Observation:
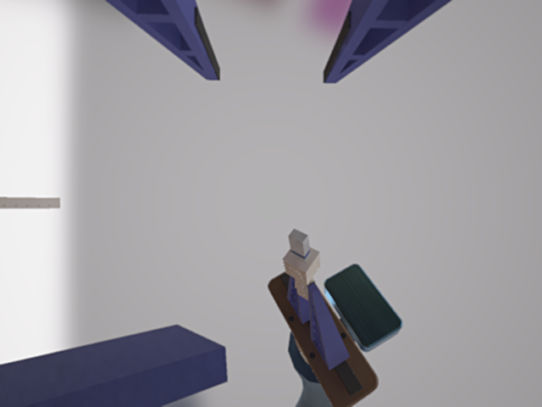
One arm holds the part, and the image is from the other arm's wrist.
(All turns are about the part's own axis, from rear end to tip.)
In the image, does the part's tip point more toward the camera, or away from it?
Toward
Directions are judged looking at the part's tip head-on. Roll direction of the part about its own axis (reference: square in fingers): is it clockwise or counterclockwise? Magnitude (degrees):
Counterclockwise, 26°
